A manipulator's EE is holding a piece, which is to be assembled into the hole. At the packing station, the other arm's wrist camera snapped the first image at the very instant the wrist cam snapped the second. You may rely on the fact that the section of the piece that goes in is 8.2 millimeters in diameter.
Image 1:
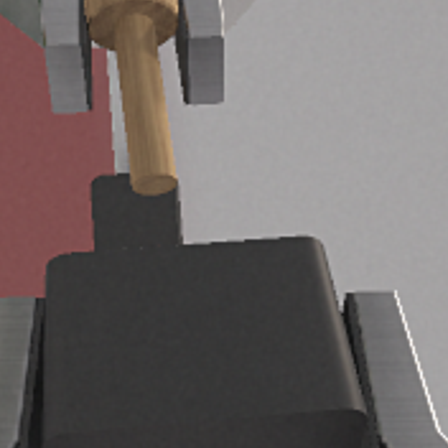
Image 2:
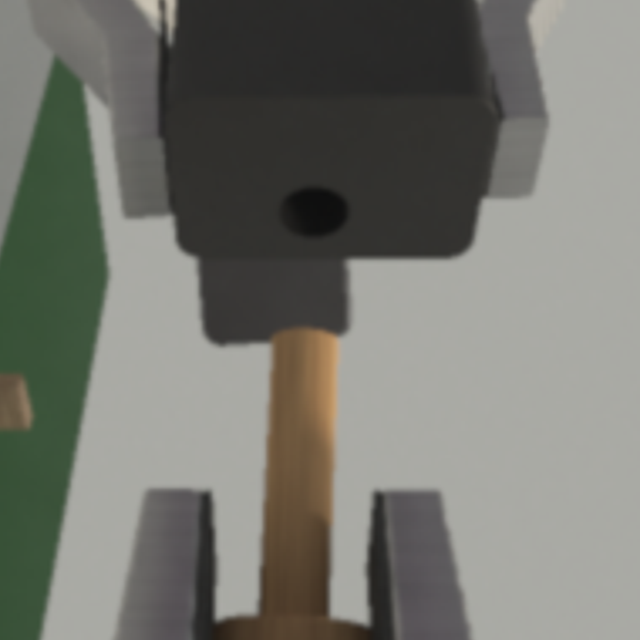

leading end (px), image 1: (154, 184)
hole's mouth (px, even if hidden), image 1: (175, 284)
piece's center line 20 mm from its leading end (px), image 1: (142, 91)
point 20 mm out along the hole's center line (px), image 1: (165, 194)
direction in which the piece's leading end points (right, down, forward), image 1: [0.14, 0.90, -0.41]
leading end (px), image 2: (305, 340)
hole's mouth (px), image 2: (313, 212)
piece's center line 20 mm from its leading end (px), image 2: (298, 498)
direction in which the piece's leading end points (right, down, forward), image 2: [0.05, -0.94, 0.34]
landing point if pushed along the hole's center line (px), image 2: (302, 193)
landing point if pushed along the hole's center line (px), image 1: (165, 299)
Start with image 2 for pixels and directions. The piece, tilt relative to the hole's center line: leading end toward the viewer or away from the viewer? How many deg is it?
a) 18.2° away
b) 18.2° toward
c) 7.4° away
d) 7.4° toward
b
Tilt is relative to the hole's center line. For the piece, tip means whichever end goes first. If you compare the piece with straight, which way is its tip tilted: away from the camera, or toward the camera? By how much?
Toward the camera, 18.2 degrees
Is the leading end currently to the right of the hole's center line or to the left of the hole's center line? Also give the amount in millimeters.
2 mm left
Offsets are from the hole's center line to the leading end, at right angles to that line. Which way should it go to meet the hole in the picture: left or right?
Right
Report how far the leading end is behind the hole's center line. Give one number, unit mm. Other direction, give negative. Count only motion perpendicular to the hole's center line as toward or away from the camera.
-4
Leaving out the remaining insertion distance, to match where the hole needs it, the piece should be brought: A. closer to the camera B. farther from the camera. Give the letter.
B
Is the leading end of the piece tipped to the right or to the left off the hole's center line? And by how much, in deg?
3.2° right
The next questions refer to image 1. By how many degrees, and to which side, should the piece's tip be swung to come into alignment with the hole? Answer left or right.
1.8 degrees, left
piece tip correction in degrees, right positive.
-1.8
